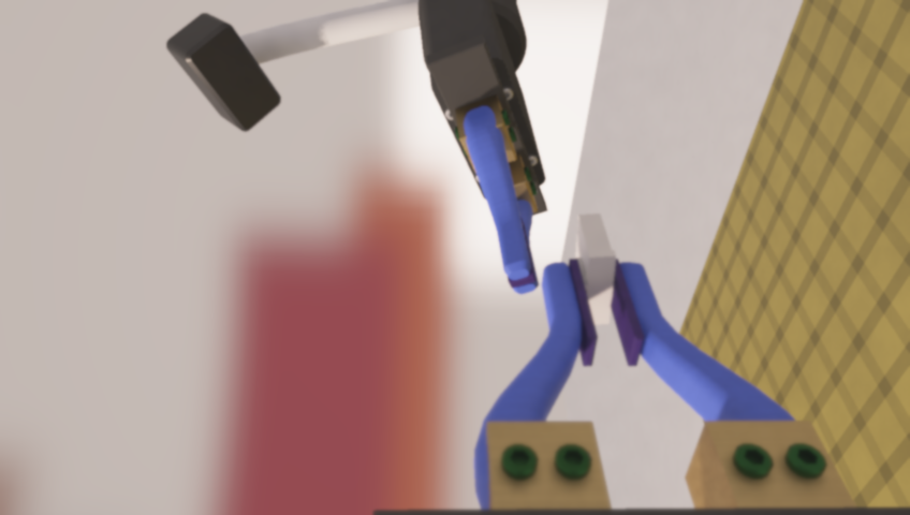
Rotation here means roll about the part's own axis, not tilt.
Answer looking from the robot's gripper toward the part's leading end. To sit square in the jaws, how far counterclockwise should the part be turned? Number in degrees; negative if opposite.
-4.5
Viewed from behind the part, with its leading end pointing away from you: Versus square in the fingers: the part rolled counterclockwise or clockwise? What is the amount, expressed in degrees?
counterclockwise, 4.5°
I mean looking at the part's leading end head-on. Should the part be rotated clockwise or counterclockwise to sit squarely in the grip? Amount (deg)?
counterclockwise, 4.5°
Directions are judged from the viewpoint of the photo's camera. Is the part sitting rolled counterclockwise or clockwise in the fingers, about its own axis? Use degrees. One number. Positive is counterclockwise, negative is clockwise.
4.5
